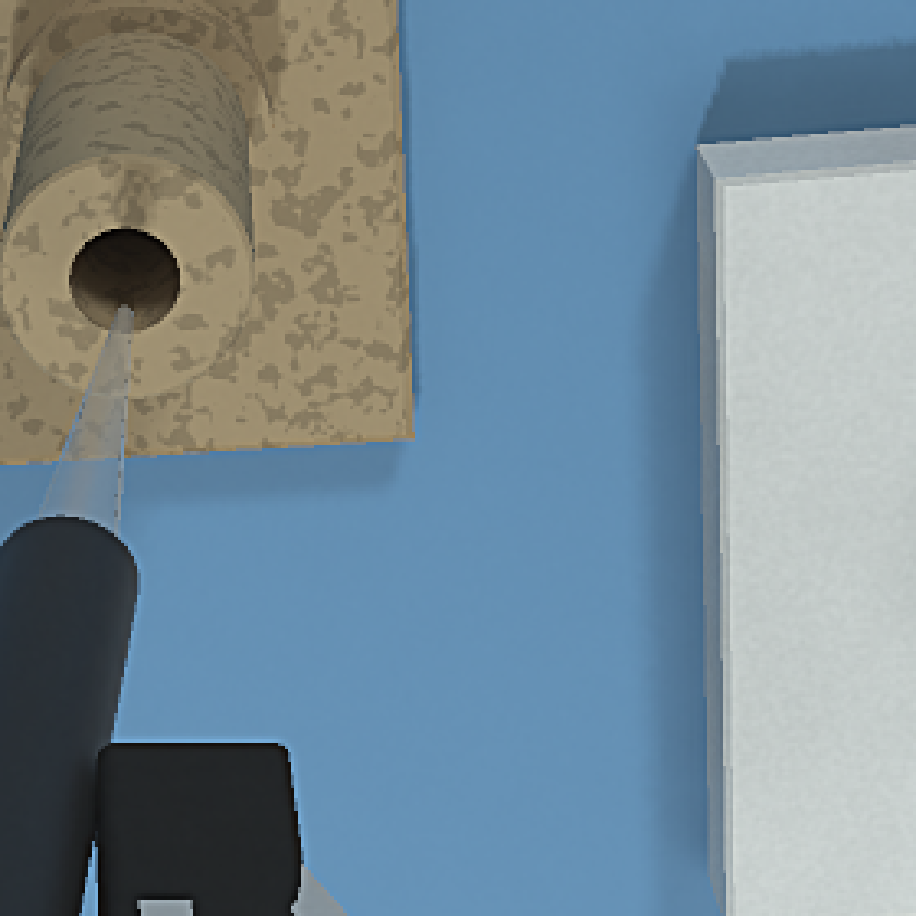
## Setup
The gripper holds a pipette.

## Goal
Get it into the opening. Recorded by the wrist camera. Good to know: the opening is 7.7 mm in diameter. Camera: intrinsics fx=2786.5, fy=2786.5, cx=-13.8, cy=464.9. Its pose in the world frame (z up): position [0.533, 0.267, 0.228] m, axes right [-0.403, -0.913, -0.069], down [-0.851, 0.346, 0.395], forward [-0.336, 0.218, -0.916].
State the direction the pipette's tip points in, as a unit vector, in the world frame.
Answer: [0.09, -0.12, -0.99]
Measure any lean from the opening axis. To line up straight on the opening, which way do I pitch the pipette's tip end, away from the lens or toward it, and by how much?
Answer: Away from the lens, 8°
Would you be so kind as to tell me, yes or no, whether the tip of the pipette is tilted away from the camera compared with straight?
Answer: No
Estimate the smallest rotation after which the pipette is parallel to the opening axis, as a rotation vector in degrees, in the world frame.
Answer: [7, 5, 0]
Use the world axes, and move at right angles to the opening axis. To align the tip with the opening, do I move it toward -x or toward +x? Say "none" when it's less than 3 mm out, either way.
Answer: none
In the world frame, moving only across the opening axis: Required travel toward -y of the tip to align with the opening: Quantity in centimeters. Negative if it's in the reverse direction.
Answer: 0.06
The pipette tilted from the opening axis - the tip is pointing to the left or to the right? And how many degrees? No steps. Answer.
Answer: right, 4°
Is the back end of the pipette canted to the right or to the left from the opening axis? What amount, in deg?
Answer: left, 4°
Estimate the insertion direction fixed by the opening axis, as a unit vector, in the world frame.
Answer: [0.00, 0.00, -1.00]
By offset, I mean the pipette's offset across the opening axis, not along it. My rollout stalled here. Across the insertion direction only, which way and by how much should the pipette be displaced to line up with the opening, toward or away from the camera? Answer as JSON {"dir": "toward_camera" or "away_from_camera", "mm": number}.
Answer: {"dir": "toward_camera", "mm": 1.7}
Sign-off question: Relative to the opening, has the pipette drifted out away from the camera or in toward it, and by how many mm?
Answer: Out away from the camera, 1.7 mm
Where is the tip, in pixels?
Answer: (125, 312)
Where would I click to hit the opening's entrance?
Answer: (124, 280)
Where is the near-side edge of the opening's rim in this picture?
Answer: (128, 228)
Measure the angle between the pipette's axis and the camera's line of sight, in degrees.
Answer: 28°
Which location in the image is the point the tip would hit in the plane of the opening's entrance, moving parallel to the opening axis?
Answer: (125, 304)
